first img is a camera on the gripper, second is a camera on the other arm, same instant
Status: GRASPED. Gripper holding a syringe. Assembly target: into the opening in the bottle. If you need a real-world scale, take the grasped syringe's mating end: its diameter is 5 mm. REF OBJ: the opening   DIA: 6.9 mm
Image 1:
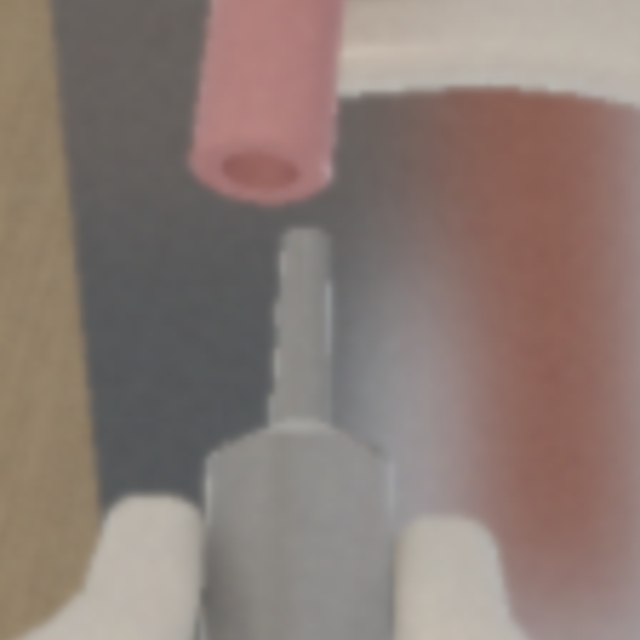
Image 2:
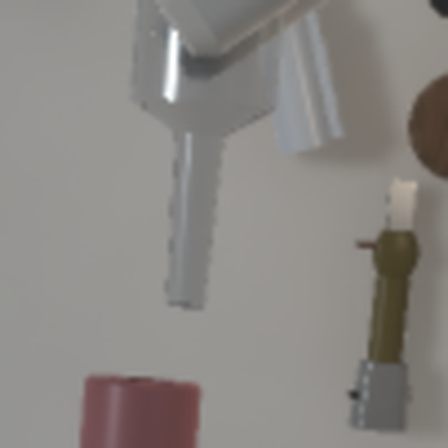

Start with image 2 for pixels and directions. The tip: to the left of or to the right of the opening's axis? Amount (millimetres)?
3.7 mm right
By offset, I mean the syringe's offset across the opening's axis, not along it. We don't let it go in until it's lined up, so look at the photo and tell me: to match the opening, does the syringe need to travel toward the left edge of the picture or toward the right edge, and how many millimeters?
Toward the left edge, 3.7 mm
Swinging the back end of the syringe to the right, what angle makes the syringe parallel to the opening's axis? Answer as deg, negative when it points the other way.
0
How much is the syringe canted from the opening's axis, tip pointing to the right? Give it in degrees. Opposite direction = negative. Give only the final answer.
0
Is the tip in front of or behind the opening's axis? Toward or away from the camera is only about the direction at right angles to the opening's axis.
In front
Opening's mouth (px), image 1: (260, 171)
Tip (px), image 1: (305, 239)
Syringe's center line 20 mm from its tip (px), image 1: (301, 461)
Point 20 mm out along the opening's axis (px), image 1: (236, 380)
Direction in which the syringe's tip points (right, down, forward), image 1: [0.01, -0.88, 0.48]
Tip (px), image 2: (185, 306)
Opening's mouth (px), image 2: (143, 380)
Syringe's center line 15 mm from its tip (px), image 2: (197, 158)
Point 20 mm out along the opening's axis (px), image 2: (158, 189)
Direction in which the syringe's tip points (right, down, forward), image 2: [-0.08, 0.99, 0.06]
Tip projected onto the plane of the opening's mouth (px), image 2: (179, 385)
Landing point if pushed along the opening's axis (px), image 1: (313, 156)
